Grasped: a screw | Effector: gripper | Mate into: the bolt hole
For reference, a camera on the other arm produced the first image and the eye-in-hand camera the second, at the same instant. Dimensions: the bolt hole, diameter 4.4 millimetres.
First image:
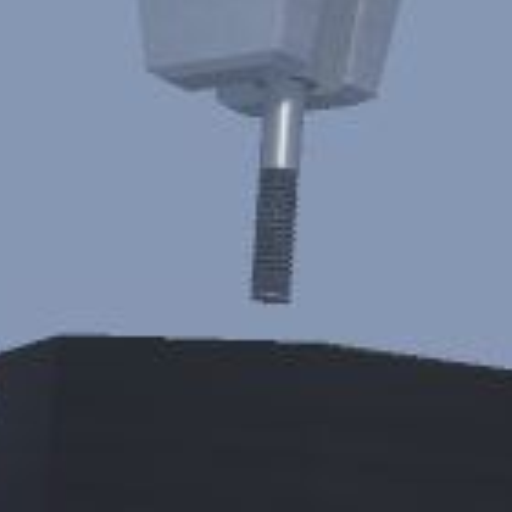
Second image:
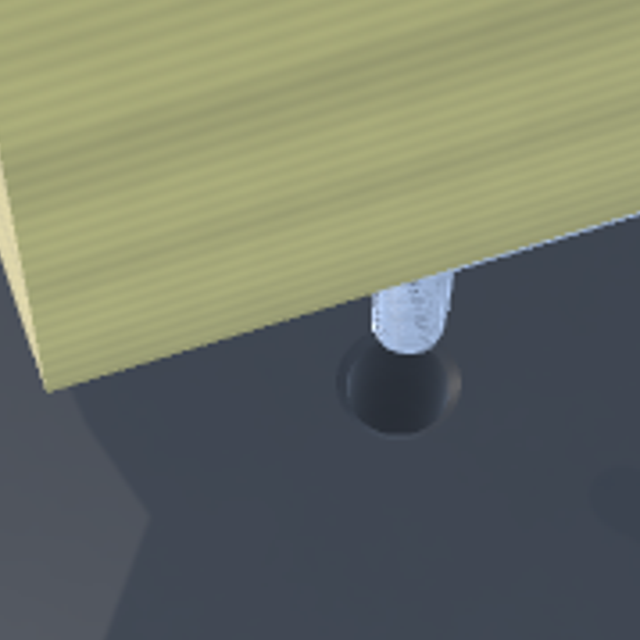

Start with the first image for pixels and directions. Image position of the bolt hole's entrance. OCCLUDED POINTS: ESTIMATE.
(265, 373)

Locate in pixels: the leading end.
(270, 300)

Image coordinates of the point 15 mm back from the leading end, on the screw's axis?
(284, 97)

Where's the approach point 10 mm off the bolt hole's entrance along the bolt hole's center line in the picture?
(274, 234)

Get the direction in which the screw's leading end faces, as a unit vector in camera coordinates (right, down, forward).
[-0.11, 0.98, -0.18]

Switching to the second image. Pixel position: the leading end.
(407, 322)

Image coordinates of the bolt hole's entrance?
(398, 382)

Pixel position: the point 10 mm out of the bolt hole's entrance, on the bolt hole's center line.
(417, 260)

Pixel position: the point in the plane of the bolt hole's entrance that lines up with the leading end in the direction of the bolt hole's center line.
(398, 382)

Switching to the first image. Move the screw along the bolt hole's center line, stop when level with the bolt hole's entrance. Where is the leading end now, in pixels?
(265, 373)
